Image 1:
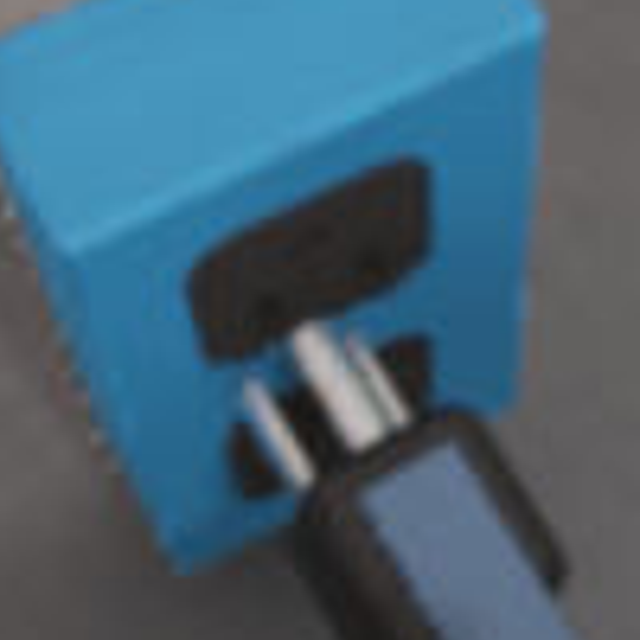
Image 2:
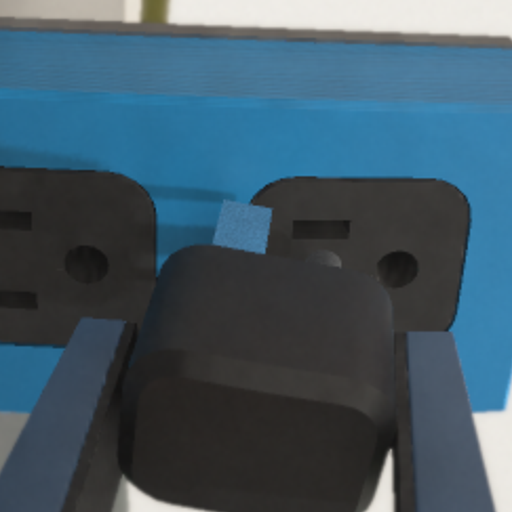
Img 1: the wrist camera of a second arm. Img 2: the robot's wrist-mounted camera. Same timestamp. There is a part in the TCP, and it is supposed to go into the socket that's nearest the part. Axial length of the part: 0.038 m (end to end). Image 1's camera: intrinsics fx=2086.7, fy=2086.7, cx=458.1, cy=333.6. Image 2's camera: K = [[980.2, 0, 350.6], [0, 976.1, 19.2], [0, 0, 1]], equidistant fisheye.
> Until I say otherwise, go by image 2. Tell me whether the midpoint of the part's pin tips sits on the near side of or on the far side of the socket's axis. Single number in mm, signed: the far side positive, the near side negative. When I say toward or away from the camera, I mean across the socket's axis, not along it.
-7
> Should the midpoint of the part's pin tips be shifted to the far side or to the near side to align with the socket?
Far side
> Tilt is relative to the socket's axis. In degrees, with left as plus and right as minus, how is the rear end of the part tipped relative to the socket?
+9°
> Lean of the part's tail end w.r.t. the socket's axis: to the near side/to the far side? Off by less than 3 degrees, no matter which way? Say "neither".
neither
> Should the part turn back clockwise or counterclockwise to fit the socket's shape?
counterclockwise
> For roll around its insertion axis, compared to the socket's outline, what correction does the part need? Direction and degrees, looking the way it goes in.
Counterclockwise 6°
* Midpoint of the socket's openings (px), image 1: (313, 267)
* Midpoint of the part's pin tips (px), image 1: (299, 348)
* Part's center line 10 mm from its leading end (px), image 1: (344, 424)
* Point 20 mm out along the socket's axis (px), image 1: (402, 418)
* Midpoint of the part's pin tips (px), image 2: (279, 255)
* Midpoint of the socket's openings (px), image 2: (355, 270)
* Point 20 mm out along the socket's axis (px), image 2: (378, 355)
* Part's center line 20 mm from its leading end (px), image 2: (266, 348)
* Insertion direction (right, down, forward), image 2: [-0.14, -0.29, 0.95]
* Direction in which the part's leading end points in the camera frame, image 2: [0.01, -0.32, 0.95]
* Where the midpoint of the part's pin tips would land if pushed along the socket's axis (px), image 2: (277, 244)
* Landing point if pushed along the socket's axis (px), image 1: (287, 327)
